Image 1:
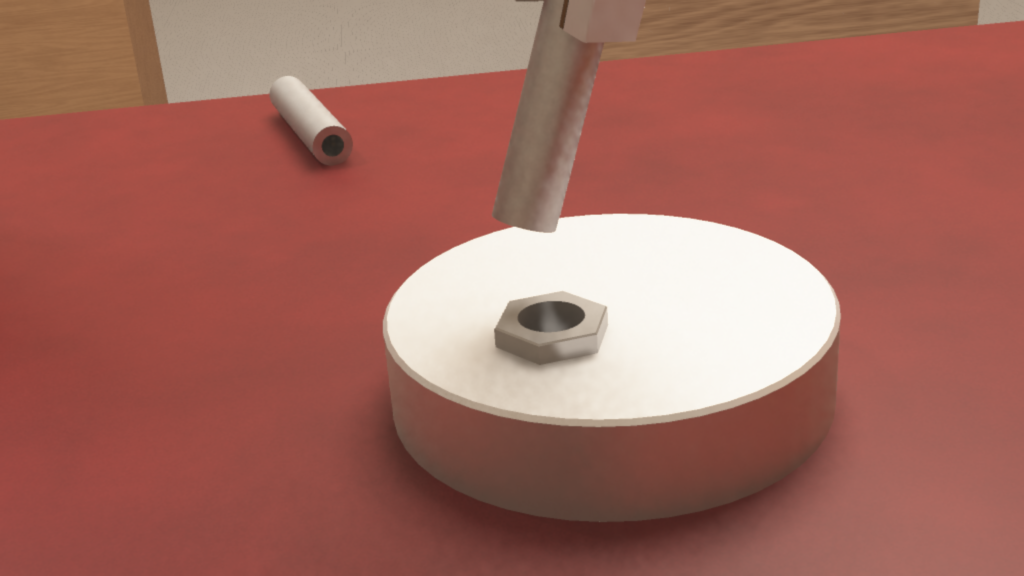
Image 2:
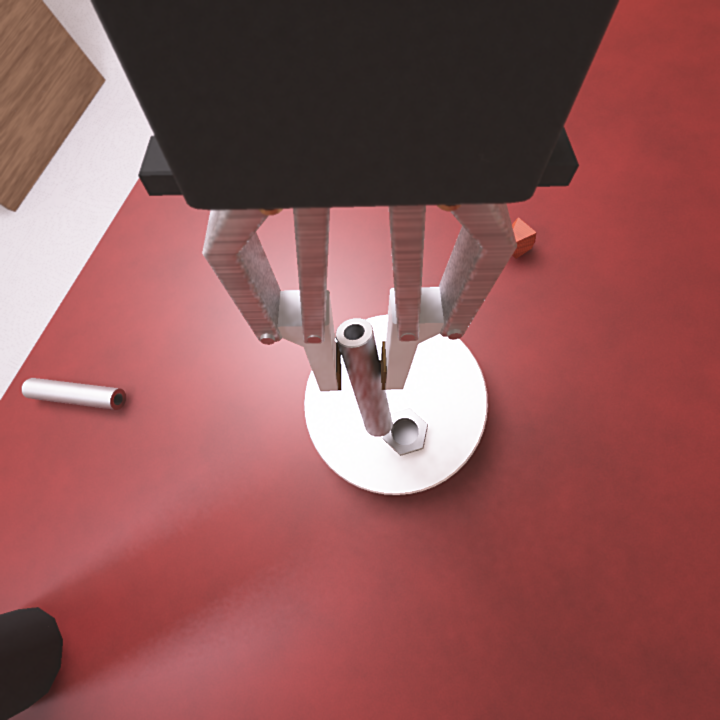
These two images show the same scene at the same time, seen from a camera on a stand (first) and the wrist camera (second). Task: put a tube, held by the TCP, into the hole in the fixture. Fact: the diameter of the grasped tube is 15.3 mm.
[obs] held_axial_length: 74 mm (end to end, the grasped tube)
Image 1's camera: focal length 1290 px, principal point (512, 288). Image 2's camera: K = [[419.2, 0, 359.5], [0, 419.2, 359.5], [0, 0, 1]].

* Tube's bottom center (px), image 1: (523, 222)
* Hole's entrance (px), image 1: (551, 316)
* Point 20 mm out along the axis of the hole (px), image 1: (546, 236)
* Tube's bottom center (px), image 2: (378, 424)
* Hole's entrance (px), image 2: (404, 431)
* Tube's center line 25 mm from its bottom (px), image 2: (371, 399)
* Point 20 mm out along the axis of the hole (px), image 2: (402, 426)
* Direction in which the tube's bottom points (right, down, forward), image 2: [0.16, 0.61, 0.78]
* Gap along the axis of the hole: 18.6 mm
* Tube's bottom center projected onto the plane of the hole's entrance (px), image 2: (382, 428)
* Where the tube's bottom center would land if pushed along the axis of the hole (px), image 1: (528, 294)

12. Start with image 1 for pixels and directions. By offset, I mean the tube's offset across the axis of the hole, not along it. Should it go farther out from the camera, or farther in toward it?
Farther in toward the camera, 12.0 mm.

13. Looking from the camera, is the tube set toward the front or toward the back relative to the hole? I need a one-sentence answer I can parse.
It is set toward the back.

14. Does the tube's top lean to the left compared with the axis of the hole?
No

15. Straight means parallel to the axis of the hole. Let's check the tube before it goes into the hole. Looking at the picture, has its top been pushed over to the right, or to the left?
Right

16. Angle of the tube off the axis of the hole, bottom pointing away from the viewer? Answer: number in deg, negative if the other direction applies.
-12

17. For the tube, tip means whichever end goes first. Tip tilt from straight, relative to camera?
12° toward the camera.
